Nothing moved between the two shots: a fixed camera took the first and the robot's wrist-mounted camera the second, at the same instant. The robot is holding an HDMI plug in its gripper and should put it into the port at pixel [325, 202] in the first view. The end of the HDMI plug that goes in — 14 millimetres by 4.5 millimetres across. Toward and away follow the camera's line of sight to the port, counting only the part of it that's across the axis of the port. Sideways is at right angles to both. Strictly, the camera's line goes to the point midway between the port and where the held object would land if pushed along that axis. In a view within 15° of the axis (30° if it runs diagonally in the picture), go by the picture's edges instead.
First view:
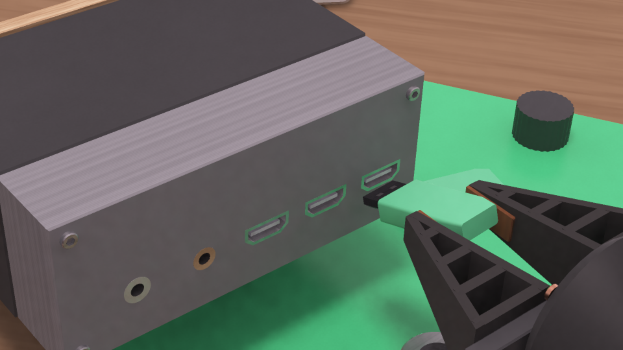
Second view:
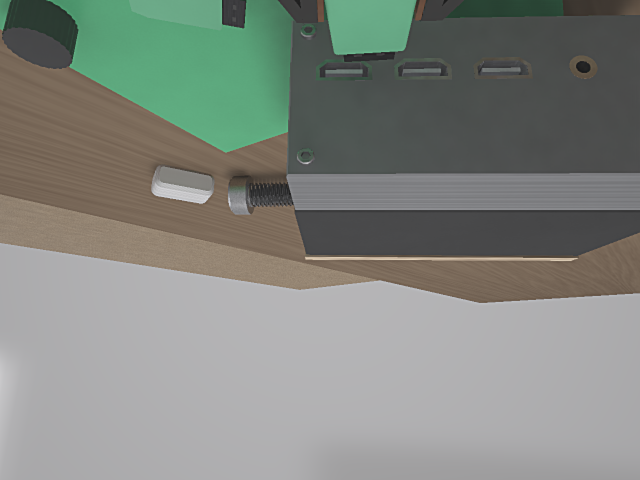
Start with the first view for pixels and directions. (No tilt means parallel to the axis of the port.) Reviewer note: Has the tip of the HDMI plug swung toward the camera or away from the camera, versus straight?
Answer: The tip has swung 10° away from the camera.

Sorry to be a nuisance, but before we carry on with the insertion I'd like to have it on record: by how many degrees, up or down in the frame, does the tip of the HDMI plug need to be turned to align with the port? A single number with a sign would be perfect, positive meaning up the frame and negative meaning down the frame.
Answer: +15°

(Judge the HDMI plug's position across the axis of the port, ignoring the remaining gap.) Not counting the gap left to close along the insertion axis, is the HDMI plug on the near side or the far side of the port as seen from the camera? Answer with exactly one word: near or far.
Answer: far

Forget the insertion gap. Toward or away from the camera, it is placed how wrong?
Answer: Too far away from the camera

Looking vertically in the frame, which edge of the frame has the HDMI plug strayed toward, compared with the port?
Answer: The top edge
